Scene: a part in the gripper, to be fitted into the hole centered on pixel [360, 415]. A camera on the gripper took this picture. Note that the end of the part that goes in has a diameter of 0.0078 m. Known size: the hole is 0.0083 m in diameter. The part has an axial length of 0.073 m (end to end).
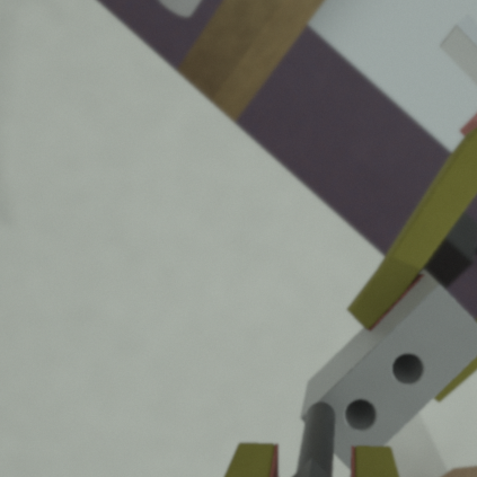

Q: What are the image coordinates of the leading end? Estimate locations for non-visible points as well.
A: (321, 415)
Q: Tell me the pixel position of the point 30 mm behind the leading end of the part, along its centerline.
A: (315, 464)
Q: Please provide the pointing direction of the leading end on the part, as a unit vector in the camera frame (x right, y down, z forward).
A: [0.00, 0.01, 1.00]
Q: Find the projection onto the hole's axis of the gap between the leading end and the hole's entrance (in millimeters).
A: 1.0 mm
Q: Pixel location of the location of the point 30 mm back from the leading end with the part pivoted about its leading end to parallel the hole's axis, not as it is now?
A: (315, 464)
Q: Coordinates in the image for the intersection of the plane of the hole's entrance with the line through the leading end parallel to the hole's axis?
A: (321, 414)
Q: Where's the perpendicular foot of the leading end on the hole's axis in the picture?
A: (360, 416)
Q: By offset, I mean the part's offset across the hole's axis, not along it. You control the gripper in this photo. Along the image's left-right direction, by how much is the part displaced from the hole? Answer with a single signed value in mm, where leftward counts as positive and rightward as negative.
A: +10.5 mm
